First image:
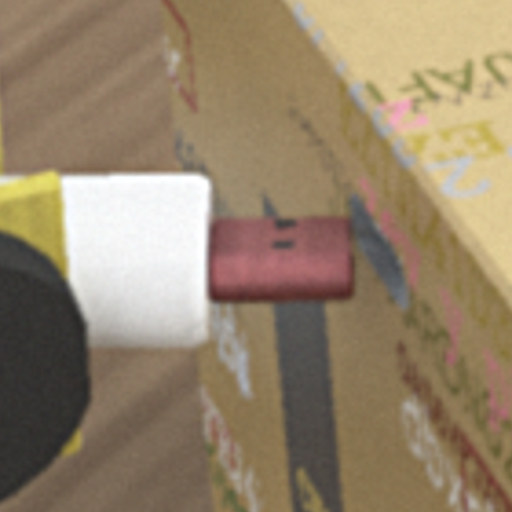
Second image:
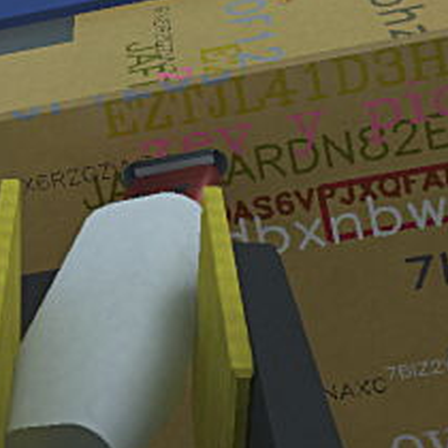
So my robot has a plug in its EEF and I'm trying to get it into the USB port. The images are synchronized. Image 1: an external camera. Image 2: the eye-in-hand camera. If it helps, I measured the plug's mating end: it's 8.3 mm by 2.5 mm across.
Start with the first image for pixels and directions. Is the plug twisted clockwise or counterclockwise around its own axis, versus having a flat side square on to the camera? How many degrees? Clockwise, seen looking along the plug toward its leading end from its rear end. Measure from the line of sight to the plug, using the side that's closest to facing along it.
Clockwise, 16 deg
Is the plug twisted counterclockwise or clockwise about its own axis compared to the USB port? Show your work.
Across its leading end, its midline runs from (353, 233) to (353, 283)
Matched to the USB port, that would run from (353, 235) to (353, 281)
So it's rolled about 12° counterclockwise
Answer: Counterclockwise
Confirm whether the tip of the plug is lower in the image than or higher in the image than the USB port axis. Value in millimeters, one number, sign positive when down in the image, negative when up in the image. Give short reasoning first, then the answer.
Leading end at (353, 258), USB port at (378, 250)
Gap along the axis ≈ 1.3 mm
Pushed straight in, it lands at (378, 252)
Its miss has a component of 2.2 px down in the image
Scale that way ≈ 20.68 px/mm
Offset = 2.2 / 20.68 = 0.1 mm
Answer: 0.1
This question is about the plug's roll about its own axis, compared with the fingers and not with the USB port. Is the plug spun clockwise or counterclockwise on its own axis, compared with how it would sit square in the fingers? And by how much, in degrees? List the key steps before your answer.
Across its leading end, its midline runs from (353, 233) to (353, 283)
Square in the fingers, that would run from (353, 239) to (353, 277)
So it's rolled about 27° counterclockwise
Answer: Counterclockwise, 27 deg
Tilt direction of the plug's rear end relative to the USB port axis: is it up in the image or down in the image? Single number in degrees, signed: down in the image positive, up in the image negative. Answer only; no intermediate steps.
-12
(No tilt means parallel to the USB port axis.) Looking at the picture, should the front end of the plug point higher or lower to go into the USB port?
higher
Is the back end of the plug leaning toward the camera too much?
No
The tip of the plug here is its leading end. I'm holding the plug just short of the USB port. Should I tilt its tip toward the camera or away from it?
Away from the camera.
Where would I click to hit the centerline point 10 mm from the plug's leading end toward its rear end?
(145, 260)
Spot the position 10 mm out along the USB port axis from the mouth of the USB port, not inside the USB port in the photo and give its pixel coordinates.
(179, 294)
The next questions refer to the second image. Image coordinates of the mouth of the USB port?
(174, 171)
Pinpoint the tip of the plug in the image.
(175, 182)
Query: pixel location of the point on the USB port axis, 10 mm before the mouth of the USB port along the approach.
(184, 254)
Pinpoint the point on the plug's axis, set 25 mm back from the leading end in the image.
(71, 434)
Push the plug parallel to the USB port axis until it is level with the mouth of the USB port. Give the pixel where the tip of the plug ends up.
(174, 173)
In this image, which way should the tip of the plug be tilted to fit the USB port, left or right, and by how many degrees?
Left, 18 degrees
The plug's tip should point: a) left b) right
a
